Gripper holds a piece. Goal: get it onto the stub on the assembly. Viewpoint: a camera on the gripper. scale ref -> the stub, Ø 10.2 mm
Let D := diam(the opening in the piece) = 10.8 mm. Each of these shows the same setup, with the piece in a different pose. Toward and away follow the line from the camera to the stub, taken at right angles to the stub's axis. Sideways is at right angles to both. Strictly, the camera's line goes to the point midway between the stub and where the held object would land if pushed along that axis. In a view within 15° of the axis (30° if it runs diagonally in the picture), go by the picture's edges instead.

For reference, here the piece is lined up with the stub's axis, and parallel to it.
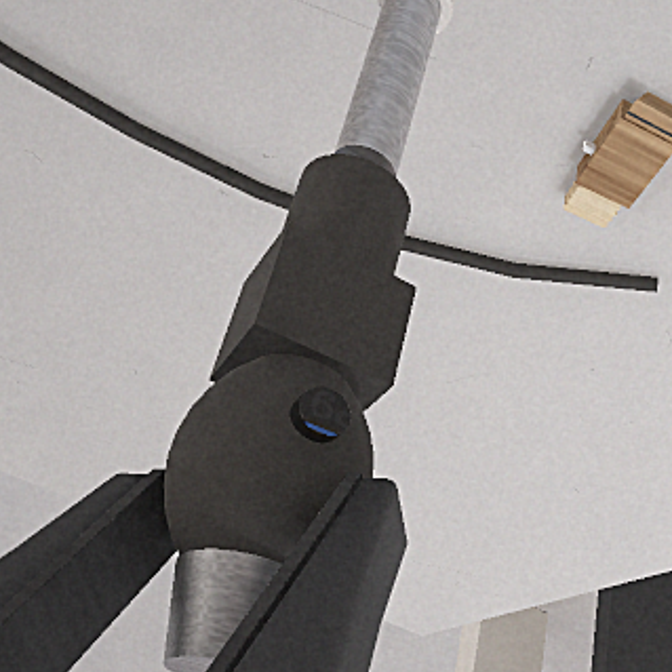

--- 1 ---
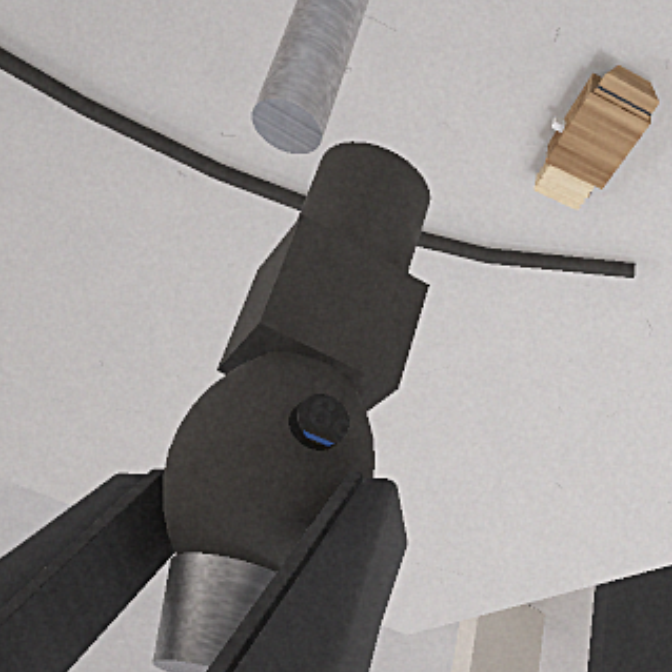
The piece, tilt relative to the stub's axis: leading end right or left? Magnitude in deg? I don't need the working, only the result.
Right, 2°

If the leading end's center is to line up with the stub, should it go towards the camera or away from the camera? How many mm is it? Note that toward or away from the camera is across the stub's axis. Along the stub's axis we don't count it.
Towards, 1 mm

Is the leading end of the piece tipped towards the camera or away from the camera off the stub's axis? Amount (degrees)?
Towards, 5°

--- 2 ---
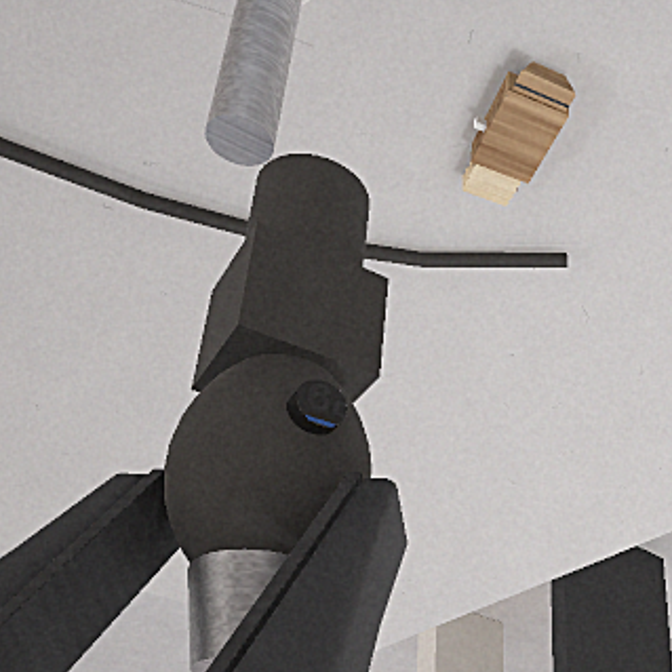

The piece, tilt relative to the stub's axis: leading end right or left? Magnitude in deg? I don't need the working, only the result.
0°

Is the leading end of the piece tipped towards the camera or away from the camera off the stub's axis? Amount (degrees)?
0°

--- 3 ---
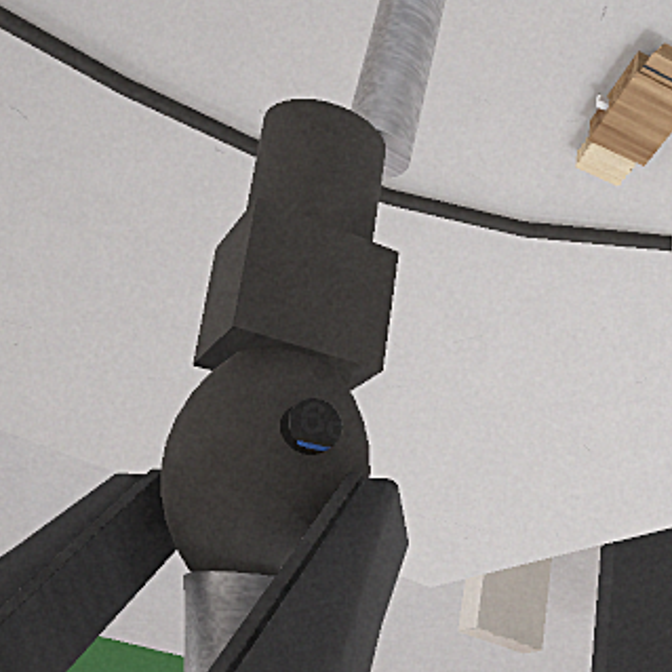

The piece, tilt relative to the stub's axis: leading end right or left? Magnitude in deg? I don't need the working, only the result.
Left, 4°

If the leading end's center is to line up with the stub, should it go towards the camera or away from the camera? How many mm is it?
Away, 2 mm

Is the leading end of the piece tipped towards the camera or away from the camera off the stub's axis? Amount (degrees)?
Towards, 8°

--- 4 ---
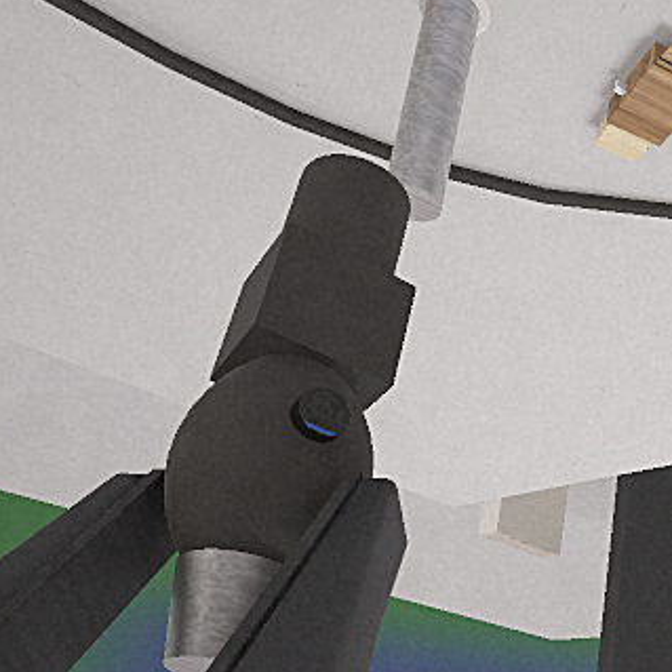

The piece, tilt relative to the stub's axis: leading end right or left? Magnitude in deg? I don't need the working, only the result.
Right, 2°

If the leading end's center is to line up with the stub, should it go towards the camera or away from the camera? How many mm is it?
Away, 9 mm

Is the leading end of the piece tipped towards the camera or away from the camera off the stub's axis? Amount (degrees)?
Away, 10°
